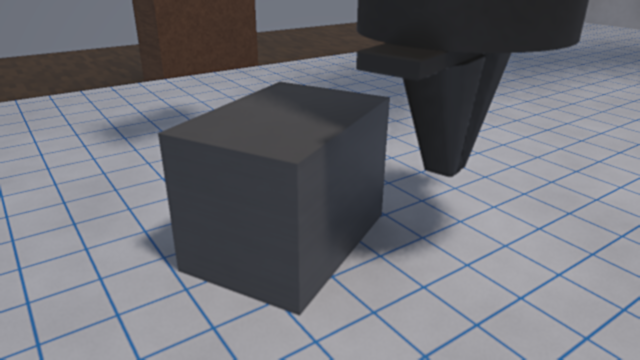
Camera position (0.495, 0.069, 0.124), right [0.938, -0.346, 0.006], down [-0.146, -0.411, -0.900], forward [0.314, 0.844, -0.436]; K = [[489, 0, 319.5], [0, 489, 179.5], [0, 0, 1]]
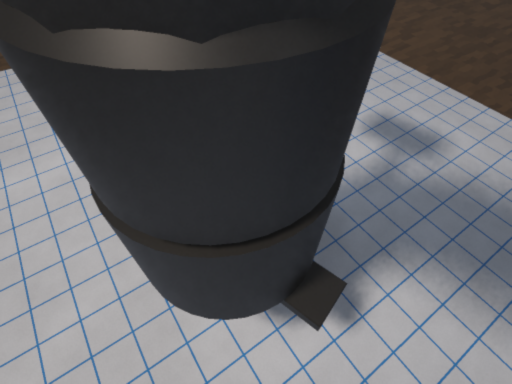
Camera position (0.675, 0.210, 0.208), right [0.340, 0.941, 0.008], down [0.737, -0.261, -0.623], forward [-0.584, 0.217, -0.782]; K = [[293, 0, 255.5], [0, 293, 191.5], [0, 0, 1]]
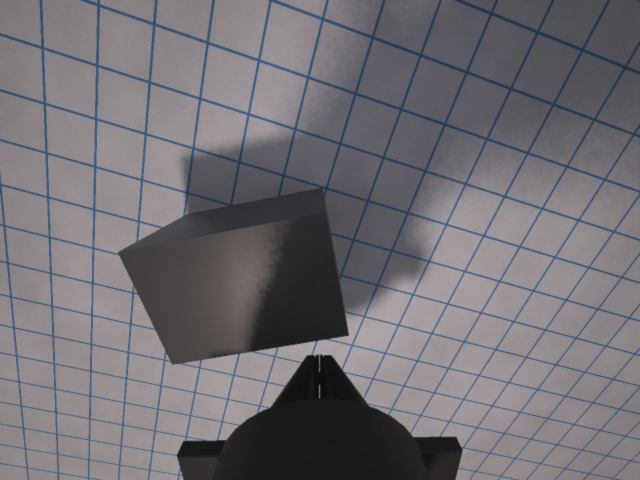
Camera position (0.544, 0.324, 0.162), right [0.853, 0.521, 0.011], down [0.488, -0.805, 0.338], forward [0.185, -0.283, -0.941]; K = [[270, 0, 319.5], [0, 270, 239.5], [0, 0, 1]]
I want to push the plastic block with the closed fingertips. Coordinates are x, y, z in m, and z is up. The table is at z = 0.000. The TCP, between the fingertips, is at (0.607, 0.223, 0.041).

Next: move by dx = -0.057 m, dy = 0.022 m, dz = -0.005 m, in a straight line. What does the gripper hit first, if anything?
The plastic block

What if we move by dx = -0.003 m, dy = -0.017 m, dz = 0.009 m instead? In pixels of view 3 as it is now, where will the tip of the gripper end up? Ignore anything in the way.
(298, 393)

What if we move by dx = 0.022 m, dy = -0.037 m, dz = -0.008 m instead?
(318, 405)

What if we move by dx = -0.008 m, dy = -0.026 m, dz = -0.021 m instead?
(288, 359)
